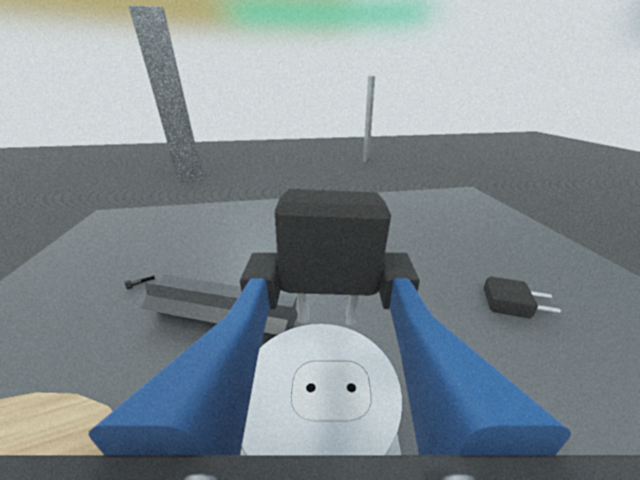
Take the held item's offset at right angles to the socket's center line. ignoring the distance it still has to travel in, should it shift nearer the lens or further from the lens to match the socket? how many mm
nearer the lens, 3.6 mm

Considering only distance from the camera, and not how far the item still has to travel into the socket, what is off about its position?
It is too far from the camera

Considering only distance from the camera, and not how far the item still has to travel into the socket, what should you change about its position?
Move it closer to the camera

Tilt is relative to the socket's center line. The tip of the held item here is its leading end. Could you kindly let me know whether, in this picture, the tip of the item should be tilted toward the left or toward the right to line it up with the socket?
The tip should be tilted toward the right.

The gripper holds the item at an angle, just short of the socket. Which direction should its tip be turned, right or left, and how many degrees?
Right, 2 degrees

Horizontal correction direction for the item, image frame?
right

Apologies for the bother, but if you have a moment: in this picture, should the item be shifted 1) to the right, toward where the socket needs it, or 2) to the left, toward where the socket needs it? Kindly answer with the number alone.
1

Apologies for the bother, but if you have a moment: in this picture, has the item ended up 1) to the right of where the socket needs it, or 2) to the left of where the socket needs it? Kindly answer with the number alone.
2
